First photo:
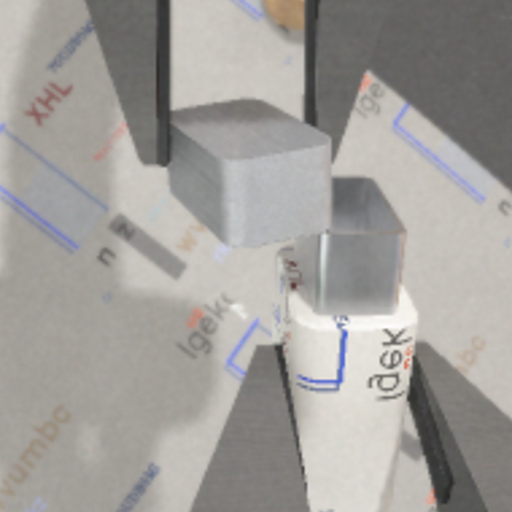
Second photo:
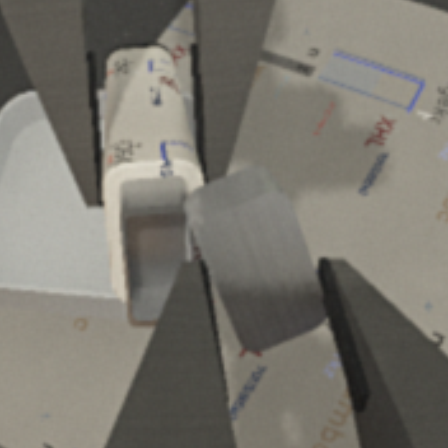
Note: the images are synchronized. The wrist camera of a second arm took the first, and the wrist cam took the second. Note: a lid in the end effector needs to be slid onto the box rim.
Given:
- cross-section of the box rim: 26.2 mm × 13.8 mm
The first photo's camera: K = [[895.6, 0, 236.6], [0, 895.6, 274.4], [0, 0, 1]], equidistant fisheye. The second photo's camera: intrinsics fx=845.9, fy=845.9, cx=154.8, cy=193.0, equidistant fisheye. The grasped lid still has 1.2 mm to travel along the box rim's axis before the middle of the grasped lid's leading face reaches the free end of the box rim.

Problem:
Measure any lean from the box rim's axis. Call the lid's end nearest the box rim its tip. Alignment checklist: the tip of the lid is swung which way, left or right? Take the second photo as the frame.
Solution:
left
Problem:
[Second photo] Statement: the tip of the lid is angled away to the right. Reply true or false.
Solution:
false
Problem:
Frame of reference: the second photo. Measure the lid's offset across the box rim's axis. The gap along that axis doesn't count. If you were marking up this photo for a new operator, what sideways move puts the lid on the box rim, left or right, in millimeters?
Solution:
Left, 17.6 mm
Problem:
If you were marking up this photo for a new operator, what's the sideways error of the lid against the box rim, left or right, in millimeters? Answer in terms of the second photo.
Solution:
Right, 17.6 mm
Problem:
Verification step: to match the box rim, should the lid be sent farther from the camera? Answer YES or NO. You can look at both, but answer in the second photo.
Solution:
YES
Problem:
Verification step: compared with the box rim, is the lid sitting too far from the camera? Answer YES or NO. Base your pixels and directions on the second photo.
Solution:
NO
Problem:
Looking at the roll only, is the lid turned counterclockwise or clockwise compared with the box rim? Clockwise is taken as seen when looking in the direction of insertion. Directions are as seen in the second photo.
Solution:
counterclockwise
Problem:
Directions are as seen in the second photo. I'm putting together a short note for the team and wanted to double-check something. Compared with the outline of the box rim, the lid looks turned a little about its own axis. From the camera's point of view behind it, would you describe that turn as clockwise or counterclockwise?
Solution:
Counterclockwise
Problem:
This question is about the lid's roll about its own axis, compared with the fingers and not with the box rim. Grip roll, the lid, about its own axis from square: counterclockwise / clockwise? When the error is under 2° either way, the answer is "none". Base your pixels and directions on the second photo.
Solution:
counterclockwise
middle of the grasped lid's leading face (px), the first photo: [246, 206]
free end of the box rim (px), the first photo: [348, 203]
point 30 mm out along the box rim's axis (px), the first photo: [360, 20]
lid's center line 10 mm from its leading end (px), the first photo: [243, 145]
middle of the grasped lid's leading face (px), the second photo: [248, 243]
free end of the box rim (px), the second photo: [159, 268]
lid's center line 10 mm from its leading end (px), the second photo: [261, 267]
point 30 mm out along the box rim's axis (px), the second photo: [168, 357]
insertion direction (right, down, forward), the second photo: [-0.04, -0.40, 0.92]
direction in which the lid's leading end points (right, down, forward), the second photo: [-0.12, -0.39, 0.91]
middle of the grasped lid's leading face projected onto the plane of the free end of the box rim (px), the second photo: [247, 240]
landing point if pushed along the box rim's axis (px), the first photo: [246, 214]
